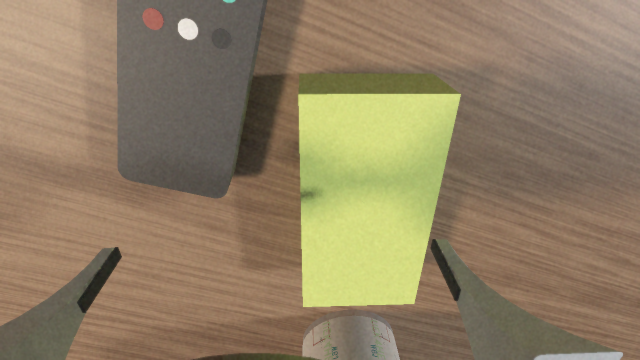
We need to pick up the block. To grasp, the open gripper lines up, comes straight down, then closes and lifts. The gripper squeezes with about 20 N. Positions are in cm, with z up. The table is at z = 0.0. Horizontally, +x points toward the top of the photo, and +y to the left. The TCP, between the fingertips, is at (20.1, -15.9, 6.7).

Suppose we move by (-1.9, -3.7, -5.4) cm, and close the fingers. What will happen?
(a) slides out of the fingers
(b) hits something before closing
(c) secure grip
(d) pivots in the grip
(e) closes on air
c

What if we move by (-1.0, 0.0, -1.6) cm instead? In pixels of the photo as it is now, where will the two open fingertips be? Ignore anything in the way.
(146, 243) and (414, 236)

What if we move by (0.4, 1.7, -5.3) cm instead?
(132, 165) and (360, 161)
